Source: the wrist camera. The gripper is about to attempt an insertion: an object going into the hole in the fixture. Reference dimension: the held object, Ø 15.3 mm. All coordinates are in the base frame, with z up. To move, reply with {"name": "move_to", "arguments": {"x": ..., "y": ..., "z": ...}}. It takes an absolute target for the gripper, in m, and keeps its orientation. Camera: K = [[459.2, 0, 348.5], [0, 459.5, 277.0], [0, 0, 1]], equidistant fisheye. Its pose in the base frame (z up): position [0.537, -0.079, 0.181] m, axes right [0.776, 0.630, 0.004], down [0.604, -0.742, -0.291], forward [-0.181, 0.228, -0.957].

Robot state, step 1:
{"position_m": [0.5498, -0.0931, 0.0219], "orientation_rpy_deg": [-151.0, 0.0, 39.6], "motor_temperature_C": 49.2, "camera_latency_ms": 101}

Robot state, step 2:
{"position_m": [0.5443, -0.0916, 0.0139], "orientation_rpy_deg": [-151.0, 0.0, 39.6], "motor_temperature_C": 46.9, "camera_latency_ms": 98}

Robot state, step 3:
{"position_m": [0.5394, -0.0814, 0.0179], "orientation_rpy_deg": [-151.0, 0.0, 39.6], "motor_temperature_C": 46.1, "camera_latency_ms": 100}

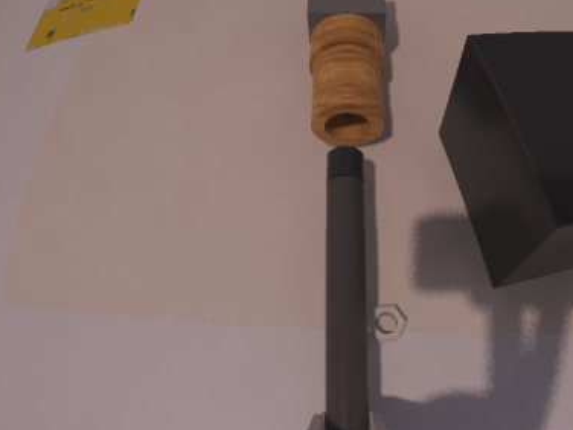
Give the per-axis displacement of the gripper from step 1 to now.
[-0.0104, 0.0117, -0.0040]
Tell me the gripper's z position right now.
0.0179
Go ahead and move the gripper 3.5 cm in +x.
{"name": "move_to", "arguments": {"x": 0.5744, "y": -0.0814, "z": 0.0179}}
